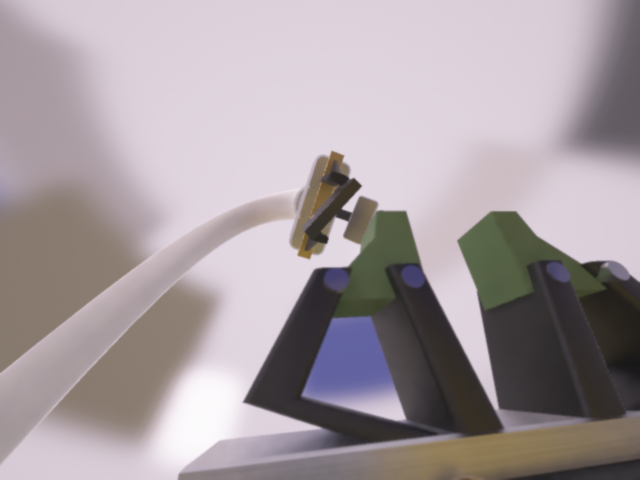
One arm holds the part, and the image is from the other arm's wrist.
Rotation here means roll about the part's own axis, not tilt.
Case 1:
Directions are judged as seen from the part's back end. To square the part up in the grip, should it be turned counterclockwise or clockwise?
clockwise
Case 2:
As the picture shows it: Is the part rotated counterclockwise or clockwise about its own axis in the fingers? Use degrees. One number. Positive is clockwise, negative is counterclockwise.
24.7
